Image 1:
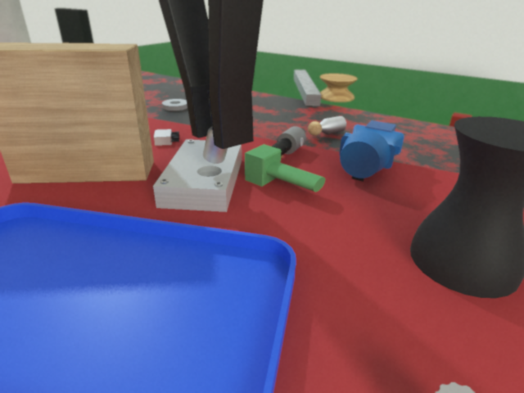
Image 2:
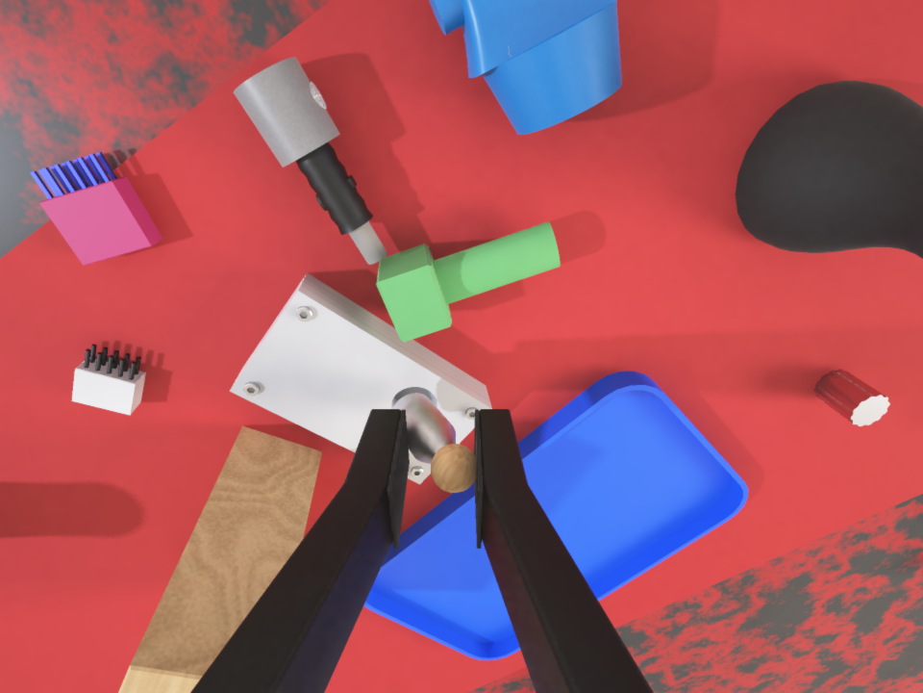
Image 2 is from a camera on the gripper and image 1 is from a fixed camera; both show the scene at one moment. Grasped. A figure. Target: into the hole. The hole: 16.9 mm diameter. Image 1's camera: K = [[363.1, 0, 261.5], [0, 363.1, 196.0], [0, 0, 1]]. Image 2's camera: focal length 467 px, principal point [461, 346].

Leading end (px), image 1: [213, 156]
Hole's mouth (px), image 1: [209, 171]
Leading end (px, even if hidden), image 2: [411, 412]
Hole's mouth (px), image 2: [414, 405]
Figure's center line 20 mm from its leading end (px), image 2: [435, 443]
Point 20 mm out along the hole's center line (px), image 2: [415, 441]
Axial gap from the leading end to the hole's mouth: 9.3 mm
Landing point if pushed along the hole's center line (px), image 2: [410, 396]
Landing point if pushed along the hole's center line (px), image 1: [214, 169]
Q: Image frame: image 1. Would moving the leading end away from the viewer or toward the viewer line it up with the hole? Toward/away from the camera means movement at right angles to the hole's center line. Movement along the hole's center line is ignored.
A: Toward
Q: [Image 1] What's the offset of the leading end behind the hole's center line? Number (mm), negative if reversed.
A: 2.9
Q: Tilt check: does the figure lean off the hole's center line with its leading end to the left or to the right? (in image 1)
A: Left
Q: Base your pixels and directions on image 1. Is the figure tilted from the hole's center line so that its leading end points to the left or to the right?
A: Left
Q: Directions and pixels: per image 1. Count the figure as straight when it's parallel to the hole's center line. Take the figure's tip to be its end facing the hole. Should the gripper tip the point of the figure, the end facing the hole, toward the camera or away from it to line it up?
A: Toward the camera
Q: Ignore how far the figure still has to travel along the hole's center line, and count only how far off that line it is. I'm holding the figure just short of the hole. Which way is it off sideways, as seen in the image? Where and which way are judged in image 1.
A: Right.
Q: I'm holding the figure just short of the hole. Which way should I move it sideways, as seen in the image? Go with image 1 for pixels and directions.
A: Left.
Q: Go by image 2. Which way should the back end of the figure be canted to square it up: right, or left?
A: It should be canted left.
